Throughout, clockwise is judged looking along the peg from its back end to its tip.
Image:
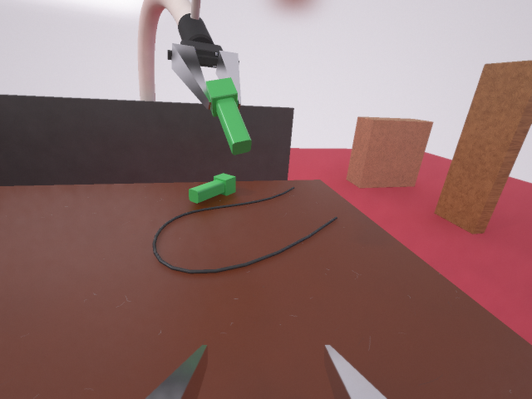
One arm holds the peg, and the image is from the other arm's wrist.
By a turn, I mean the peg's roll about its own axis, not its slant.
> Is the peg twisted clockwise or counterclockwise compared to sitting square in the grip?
clockwise
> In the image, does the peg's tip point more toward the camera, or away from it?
toward
